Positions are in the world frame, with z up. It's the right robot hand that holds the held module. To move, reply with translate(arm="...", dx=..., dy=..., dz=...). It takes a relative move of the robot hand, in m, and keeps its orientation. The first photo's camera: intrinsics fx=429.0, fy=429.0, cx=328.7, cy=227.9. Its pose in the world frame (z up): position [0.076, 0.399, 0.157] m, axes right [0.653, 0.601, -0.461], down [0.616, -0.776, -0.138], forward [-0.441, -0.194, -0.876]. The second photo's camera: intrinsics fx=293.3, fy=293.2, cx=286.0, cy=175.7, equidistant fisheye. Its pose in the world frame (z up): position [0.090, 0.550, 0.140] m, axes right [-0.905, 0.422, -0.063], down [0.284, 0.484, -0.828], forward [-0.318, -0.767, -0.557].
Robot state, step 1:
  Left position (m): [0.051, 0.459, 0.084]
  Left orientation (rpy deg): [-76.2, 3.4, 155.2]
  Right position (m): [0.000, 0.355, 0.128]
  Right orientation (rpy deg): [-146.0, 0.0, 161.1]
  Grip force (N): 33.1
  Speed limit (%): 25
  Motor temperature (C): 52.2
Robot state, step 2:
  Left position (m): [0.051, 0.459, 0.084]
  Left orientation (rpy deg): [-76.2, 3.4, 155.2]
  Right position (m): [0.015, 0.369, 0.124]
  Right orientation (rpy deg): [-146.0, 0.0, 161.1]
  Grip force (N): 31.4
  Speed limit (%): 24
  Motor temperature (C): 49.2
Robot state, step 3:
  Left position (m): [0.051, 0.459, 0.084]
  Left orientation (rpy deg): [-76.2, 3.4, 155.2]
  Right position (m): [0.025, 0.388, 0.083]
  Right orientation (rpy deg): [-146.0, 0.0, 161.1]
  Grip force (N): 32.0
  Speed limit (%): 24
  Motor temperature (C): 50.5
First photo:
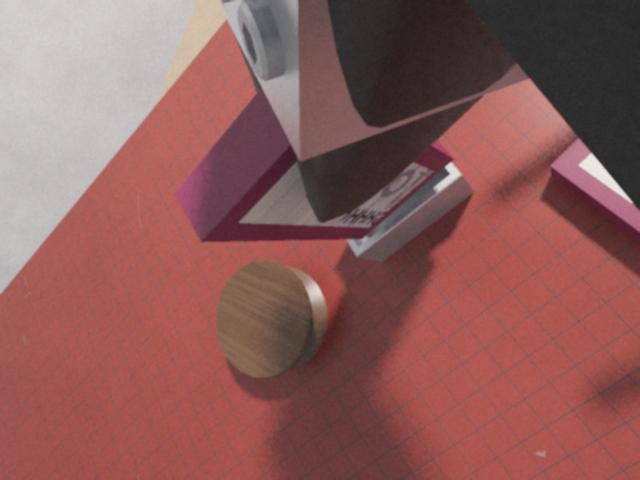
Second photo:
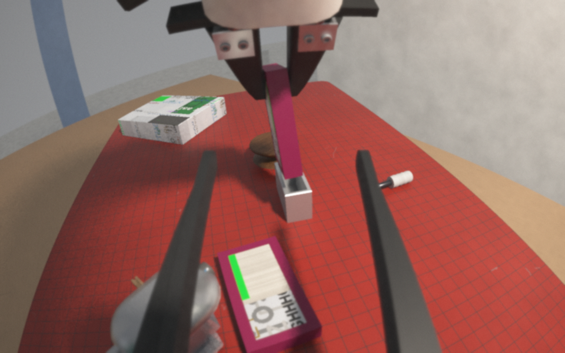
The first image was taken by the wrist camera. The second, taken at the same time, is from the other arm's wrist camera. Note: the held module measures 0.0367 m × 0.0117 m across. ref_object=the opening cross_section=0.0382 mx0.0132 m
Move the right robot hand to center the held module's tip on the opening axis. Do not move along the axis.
translate(arm="right", dx=-0.003, dy=-0.003, dz=0.000)
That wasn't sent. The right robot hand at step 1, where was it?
[0.000, 0.355, 0.128]
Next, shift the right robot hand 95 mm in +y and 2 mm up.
translate(arm="right", dx=0.000, dy=0.095, dz=0.002)
